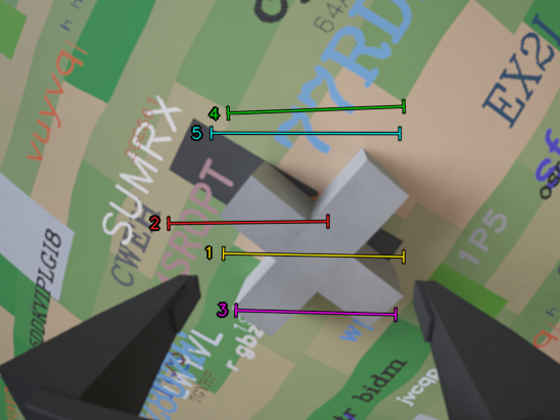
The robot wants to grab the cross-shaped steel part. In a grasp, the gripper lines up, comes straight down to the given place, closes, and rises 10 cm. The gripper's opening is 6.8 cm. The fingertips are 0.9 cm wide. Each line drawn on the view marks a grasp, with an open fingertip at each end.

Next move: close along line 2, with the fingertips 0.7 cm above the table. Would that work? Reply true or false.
false
